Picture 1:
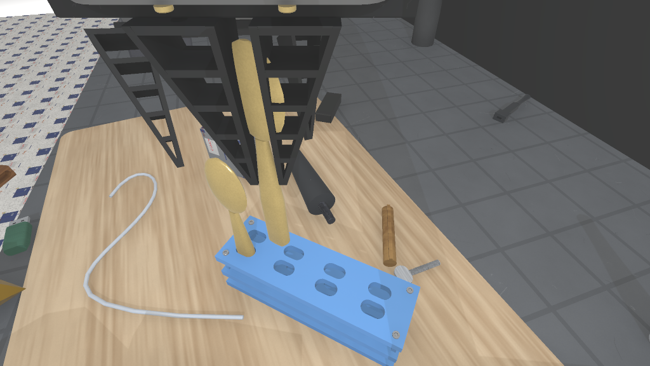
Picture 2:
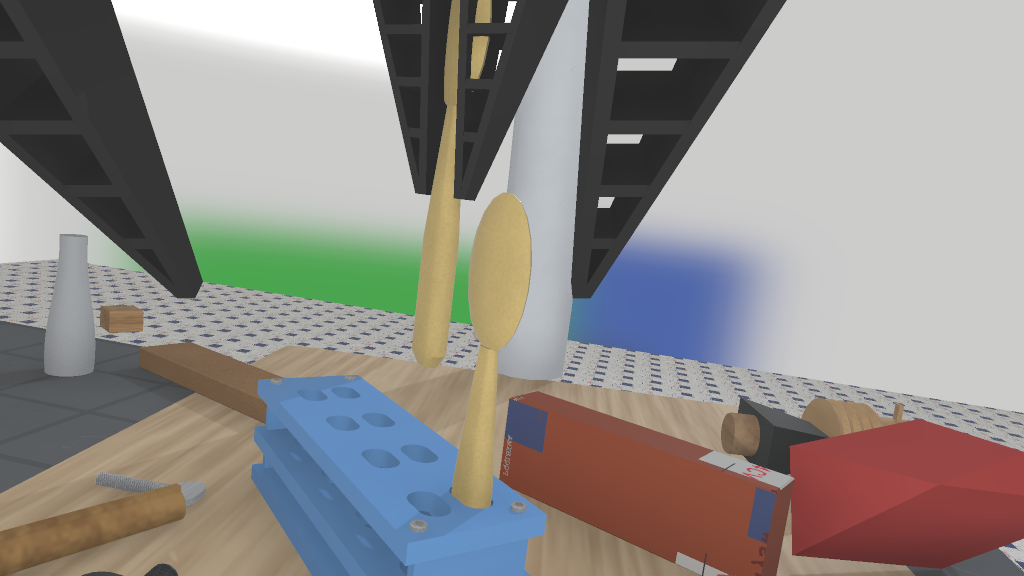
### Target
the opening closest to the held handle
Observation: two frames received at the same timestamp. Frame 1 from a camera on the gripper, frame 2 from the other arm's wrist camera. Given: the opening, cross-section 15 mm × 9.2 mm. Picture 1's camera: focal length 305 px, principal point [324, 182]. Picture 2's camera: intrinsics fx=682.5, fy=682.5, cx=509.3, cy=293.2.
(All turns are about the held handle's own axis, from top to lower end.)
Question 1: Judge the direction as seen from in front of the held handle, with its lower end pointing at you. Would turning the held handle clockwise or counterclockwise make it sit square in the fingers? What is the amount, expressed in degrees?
26° clockwise

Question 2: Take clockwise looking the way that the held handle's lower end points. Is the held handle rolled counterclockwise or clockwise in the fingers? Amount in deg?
26° clockwise

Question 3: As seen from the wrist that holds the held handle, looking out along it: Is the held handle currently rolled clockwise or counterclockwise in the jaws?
clockwise

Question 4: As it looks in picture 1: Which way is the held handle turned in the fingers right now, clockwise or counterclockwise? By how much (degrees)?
26° clockwise
